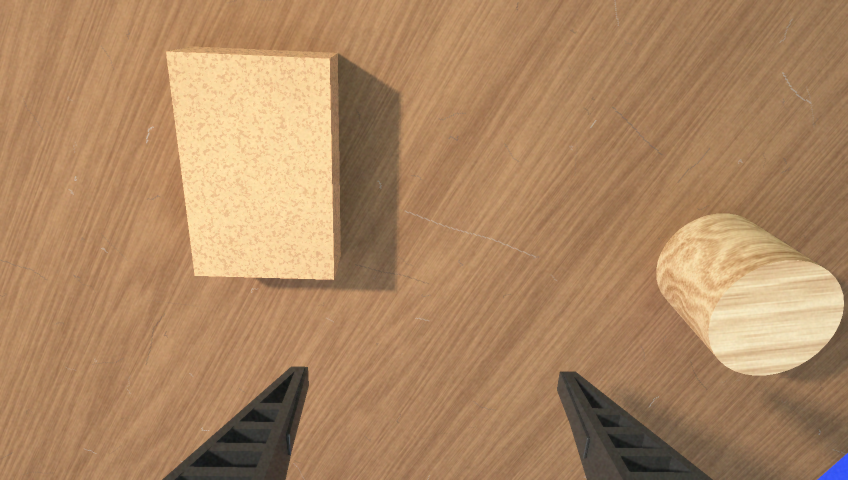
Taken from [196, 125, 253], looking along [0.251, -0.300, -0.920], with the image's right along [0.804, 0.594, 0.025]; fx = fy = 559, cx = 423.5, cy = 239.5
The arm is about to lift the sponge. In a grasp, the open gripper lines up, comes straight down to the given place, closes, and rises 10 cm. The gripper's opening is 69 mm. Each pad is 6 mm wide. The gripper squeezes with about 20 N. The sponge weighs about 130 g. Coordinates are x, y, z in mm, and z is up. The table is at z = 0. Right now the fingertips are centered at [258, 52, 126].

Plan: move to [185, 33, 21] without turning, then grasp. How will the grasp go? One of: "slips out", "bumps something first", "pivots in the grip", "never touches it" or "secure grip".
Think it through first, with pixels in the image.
Open fingertips: [178, 171] and [341, 176]
Their height above the table: 21 mm
Way in: clear.
The fingers overlap it by 6 mm from their tips.
Width at the pads: 61 mm
Once gripped, the pads press on it head-on.
Weight: about 130 g
Center of mass: [264, 166], 1 mm horizontally from the middle of where it's gripped
The pads can hold that.
Answer: secure grip
